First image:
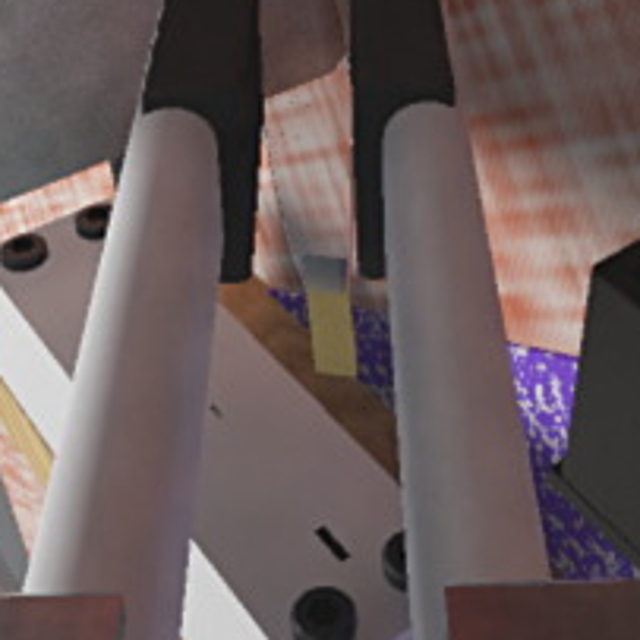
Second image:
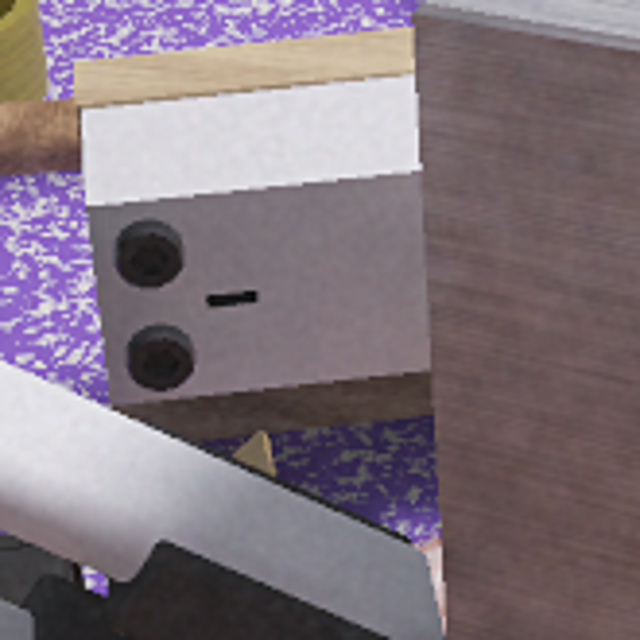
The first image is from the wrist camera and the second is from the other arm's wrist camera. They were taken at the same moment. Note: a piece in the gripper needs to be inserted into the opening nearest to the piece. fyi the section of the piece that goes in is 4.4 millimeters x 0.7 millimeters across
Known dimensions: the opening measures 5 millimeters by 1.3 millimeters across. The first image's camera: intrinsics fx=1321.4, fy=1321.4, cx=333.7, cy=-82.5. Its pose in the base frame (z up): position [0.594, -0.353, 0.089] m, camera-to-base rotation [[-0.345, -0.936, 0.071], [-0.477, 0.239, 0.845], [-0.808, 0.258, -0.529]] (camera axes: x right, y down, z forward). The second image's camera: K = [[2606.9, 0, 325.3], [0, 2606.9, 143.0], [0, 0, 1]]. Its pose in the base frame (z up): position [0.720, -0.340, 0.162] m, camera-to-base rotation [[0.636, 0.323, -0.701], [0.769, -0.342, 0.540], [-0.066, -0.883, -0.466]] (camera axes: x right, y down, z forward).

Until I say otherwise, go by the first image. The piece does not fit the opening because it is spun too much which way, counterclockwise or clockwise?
counterclockwise

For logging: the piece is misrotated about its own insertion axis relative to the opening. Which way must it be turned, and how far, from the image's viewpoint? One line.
clockwise 38 degrees

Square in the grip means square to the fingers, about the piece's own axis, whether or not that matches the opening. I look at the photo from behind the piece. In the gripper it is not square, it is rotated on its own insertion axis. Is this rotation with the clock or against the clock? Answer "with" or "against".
with

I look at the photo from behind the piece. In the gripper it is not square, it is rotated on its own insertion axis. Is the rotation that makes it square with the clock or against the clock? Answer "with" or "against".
against

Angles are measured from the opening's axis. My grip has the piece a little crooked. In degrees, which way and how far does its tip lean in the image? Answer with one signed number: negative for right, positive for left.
-4°

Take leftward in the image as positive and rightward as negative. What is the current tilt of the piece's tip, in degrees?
-4°

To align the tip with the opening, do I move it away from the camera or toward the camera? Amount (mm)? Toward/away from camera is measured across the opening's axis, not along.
0.1 mm toward
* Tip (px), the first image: [337, 372]
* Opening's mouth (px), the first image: [332, 543]
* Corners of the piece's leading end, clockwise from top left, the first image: [317, 366], [358, 372], [357, 377], [315, 371]
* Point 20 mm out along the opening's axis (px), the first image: [327, 404]
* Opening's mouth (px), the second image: [232, 299]
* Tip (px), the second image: [246, 446]
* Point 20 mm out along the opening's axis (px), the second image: [248, 411]
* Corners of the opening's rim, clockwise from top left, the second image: [206, 296], [257, 290], [258, 302], [207, 307]
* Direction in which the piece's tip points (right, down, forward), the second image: [-0.13, -0.41, 0.90]
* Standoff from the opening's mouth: 24.2 mm
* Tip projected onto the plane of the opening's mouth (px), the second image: [227, 308]
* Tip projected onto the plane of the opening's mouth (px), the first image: [342, 542]
